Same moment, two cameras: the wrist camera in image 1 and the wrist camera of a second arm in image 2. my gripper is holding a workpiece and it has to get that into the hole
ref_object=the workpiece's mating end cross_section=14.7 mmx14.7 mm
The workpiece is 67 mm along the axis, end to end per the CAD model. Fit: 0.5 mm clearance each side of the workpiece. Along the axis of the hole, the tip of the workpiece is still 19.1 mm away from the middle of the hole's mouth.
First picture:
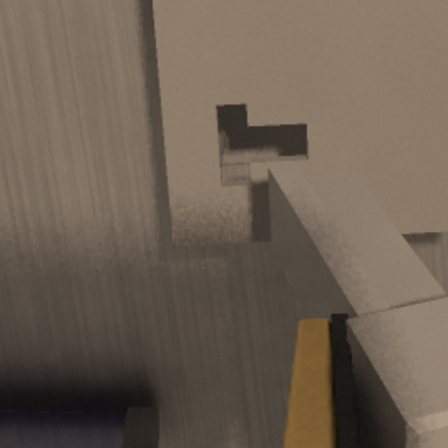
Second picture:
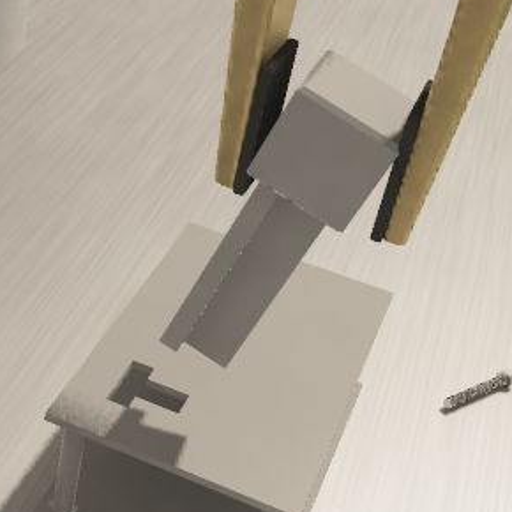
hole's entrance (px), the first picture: (263, 144)
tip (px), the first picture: (313, 200)
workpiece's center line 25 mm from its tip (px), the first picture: (366, 280)
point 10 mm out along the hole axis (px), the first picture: (261, 170)
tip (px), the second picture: (200, 341)
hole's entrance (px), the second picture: (151, 391)
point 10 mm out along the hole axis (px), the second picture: (158, 357)
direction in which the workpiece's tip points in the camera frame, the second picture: [-0.37, 0.69, 0.62]
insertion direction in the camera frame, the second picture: [-0.12, 0.81, 0.57]
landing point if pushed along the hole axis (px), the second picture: (185, 408)
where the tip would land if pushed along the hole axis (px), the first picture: (311, 147)
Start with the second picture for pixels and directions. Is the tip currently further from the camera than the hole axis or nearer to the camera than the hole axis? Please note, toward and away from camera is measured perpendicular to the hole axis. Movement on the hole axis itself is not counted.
nearer
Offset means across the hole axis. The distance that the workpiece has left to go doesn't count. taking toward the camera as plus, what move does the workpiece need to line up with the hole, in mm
-3.0 mm
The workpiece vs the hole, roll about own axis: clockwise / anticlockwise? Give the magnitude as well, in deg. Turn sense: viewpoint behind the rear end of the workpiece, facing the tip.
1 degree clockwise
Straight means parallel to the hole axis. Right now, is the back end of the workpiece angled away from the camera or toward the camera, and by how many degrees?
Toward the camera, 3 degrees
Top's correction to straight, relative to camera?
3° away from the camera.
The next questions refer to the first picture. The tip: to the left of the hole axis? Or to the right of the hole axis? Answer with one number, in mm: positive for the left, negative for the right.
-8.6
